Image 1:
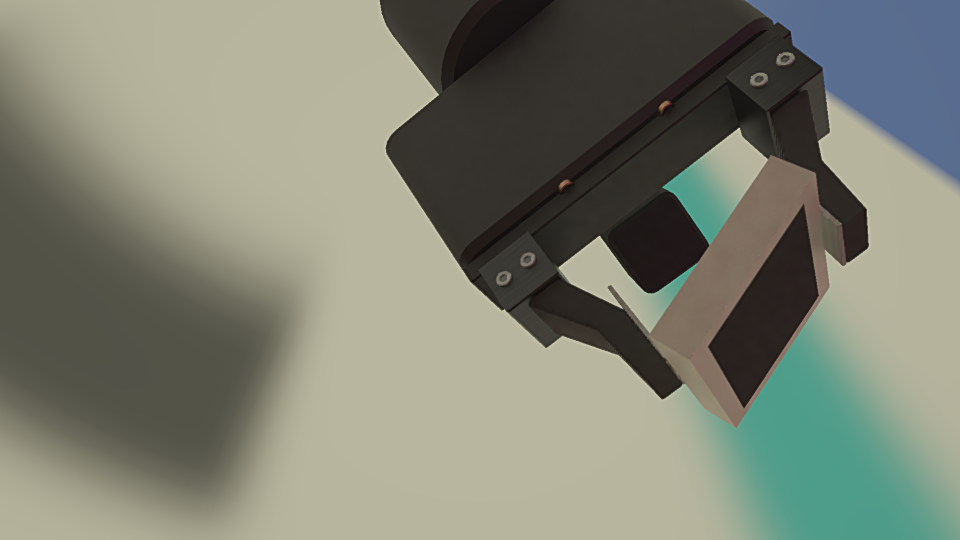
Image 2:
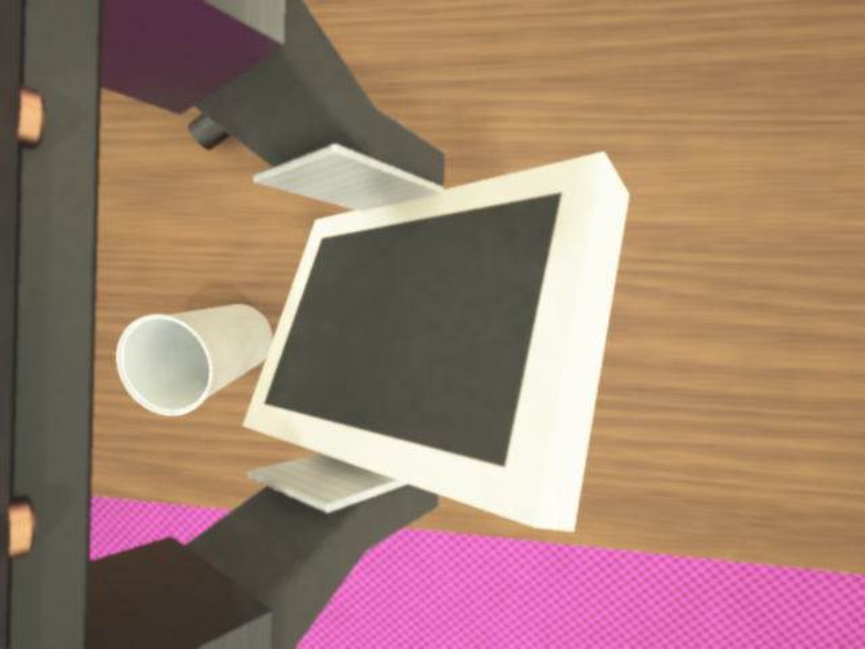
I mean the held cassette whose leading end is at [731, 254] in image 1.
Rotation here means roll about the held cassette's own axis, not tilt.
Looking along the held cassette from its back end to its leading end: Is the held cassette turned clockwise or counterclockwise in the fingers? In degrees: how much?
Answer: clockwise, 19.7°
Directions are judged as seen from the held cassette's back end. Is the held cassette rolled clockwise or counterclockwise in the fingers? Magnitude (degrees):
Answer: clockwise, 19.7°
